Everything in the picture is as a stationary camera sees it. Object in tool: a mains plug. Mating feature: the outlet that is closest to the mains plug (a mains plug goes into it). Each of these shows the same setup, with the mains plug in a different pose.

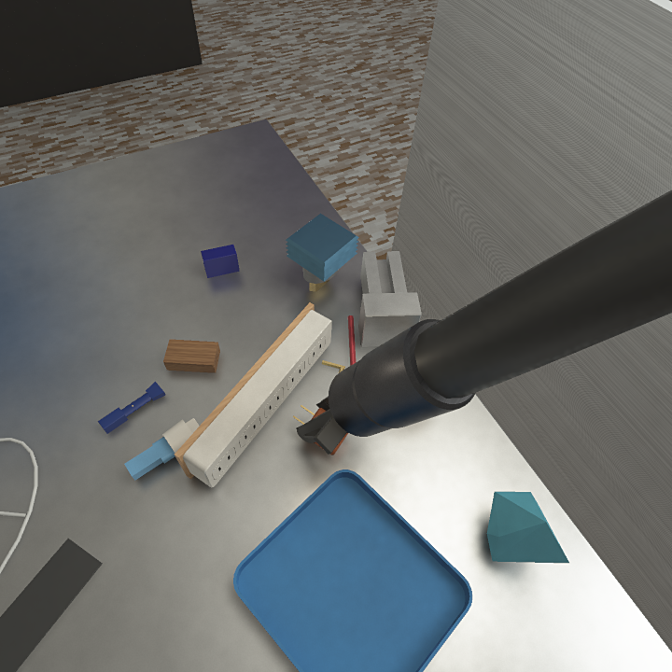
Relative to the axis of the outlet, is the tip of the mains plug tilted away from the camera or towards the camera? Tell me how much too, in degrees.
towards, 10 deg
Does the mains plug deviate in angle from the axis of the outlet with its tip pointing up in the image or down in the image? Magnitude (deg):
up, 2 deg
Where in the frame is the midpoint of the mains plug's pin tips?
[297, 410]

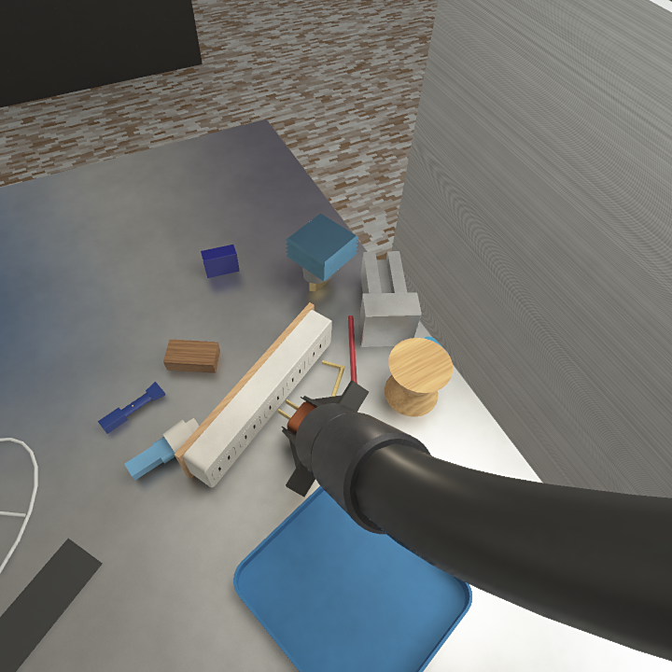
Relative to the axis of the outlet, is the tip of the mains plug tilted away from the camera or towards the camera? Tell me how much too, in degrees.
towards, 2 deg
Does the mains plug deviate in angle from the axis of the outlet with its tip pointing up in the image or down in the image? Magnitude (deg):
up, 1 deg
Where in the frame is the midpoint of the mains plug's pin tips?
[282, 405]

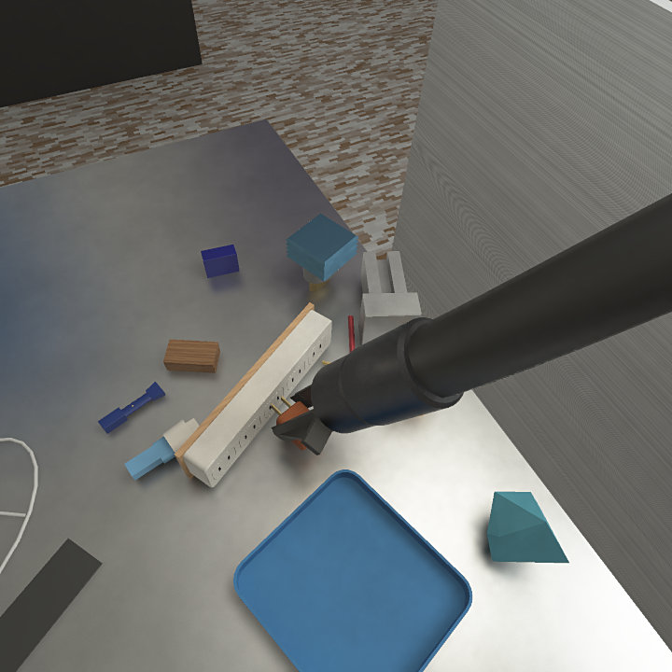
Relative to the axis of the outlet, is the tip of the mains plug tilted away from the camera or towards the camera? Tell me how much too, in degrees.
away, 4 deg
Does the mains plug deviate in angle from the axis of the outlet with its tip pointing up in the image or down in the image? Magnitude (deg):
up, 11 deg
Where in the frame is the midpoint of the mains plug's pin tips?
[276, 401]
